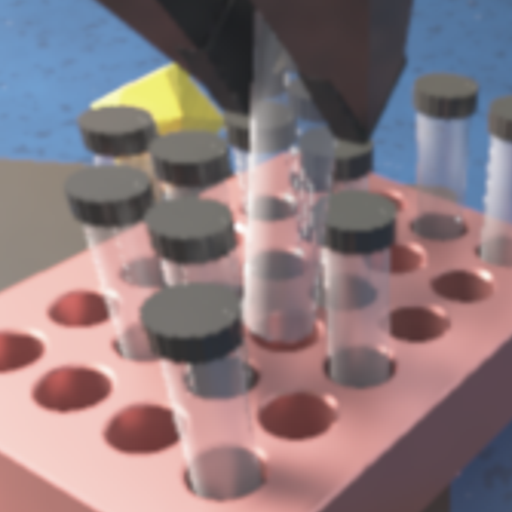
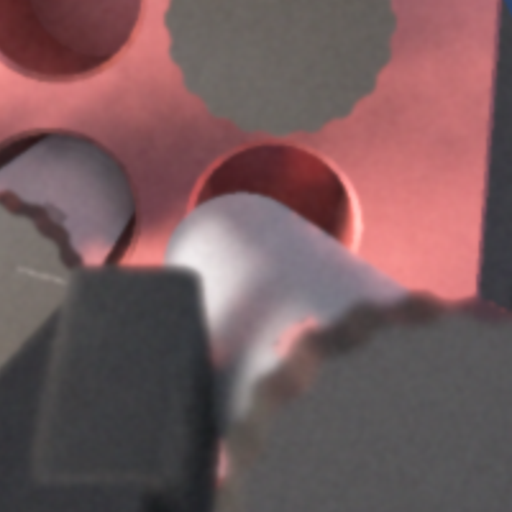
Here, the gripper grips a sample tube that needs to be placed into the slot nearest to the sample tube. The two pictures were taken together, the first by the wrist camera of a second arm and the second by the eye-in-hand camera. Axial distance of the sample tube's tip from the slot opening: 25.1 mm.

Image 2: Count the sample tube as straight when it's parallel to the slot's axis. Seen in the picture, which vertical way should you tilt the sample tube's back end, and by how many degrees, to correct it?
Down, 4°

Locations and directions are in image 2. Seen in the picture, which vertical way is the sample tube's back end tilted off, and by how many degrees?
Up, 4°

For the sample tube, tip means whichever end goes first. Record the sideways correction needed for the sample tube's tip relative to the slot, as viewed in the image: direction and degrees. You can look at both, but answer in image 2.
Right, 9°

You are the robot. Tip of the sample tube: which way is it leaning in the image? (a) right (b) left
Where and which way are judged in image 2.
b

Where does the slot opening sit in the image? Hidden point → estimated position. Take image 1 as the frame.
(297, 414)

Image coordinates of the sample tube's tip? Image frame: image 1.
(278, 323)

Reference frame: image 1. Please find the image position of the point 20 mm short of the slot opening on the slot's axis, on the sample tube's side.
(290, 347)

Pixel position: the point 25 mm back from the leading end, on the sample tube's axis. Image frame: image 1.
(286, 222)

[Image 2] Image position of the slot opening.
(273, 225)

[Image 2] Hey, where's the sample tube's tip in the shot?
(239, 270)

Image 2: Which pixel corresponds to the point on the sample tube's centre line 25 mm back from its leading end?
(276, 315)

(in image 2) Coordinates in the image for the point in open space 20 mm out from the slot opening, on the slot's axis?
(271, 263)

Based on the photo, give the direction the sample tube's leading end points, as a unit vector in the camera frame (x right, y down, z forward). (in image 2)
[-0.21, -0.10, 0.97]

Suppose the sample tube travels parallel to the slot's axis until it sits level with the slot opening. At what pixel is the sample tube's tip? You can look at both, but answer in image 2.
(248, 222)

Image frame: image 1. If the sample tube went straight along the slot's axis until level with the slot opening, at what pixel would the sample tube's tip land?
(289, 408)
